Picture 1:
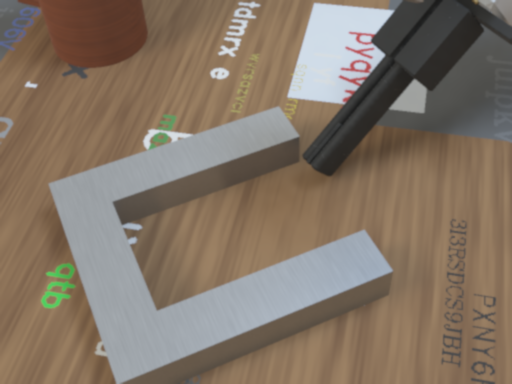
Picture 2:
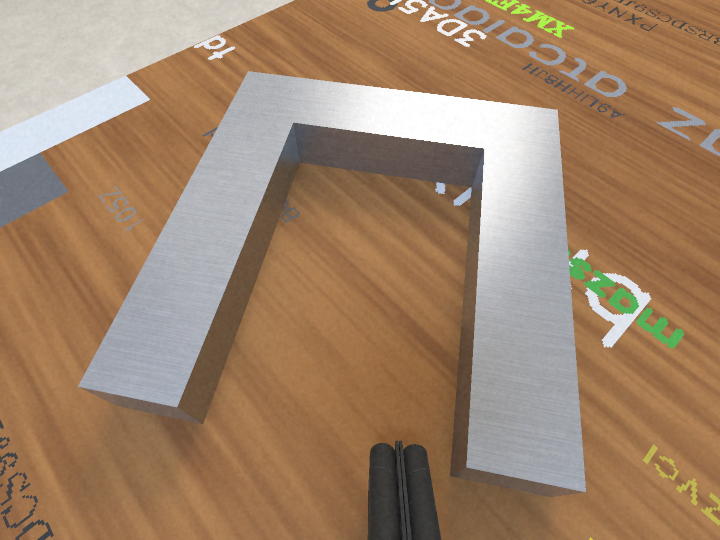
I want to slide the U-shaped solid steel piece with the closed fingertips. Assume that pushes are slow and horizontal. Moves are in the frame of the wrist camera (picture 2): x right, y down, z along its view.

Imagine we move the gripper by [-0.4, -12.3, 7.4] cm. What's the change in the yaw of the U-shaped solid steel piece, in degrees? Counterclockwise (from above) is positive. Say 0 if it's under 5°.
0

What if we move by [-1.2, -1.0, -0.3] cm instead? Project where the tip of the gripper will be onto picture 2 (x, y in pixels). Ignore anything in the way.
[353, 435]
